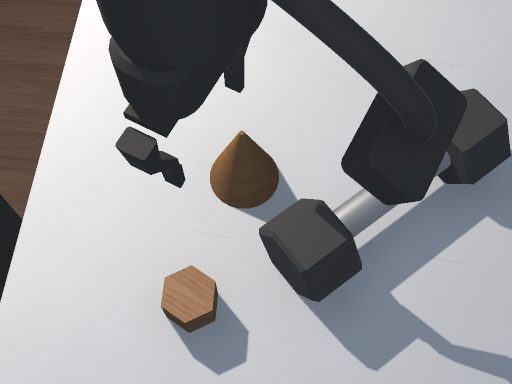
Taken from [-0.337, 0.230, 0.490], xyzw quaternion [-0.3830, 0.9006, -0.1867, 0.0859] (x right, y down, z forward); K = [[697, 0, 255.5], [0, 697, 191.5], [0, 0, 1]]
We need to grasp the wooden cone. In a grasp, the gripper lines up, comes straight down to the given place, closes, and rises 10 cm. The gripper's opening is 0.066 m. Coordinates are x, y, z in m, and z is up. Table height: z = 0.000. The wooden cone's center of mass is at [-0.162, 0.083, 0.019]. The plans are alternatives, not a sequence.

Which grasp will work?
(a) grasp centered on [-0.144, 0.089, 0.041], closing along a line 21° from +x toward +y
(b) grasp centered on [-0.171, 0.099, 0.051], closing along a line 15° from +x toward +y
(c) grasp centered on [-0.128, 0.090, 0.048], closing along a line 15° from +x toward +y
(a)

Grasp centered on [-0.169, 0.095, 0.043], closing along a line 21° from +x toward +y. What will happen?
It slips out as the fingers close.

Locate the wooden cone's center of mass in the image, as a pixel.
[243, 166]

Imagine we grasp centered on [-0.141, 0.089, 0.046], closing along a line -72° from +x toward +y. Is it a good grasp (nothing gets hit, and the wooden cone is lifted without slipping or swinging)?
No.

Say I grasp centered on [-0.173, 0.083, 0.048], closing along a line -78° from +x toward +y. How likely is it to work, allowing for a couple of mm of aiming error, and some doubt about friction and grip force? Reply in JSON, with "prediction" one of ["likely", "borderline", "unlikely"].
{"prediction": "borderline"}
